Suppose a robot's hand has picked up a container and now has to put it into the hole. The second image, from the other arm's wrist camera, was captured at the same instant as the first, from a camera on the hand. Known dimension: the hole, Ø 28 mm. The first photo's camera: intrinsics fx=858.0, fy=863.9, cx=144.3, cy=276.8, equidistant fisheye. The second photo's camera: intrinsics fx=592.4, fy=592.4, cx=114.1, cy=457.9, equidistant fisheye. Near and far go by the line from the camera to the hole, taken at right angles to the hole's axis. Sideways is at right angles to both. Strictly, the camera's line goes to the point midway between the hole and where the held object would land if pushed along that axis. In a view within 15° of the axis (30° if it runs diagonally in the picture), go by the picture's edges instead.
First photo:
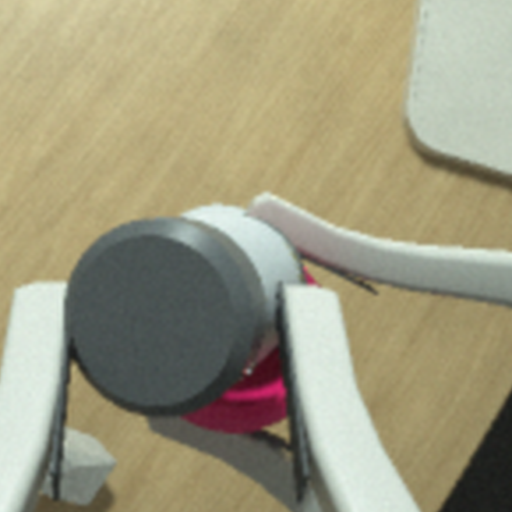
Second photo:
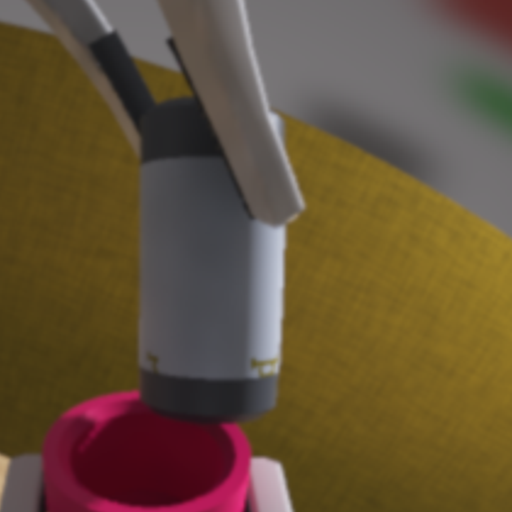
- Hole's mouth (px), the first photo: (238, 342)
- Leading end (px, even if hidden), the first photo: (240, 283)
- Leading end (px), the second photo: (207, 408)
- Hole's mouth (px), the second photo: (147, 446)
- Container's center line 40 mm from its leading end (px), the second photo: (212, 186)
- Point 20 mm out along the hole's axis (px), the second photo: (150, 347)
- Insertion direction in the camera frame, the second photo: [0.00, 0.79, 0.62]
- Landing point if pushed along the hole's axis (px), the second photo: (205, 429)
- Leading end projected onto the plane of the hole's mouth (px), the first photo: (237, 278)
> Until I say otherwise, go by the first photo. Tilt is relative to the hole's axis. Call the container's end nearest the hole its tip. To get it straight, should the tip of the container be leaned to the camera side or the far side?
Lean it 14° to the camera side.
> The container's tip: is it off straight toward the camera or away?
Away, by 14°.
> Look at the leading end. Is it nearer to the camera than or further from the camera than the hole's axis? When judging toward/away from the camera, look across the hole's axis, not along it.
Nearer
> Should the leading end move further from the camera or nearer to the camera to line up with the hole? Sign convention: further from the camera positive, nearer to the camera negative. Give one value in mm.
11.7
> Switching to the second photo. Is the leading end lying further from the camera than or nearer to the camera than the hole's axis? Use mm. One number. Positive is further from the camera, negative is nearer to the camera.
6.8
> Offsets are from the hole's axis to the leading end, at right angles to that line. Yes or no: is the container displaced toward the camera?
No
